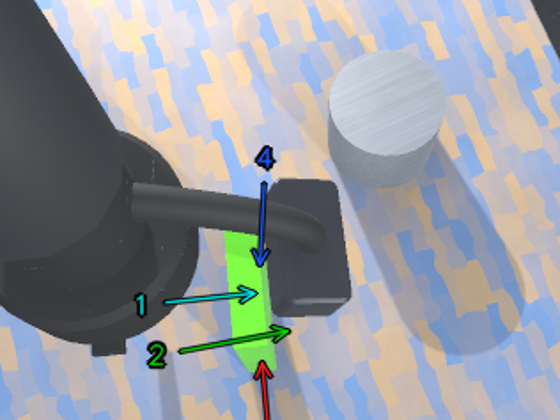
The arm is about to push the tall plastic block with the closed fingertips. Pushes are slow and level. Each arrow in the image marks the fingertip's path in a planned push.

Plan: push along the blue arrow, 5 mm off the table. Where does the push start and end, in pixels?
From (264, 183) to (259, 264)

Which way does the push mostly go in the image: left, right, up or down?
down

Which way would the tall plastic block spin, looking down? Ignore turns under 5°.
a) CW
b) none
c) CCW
b
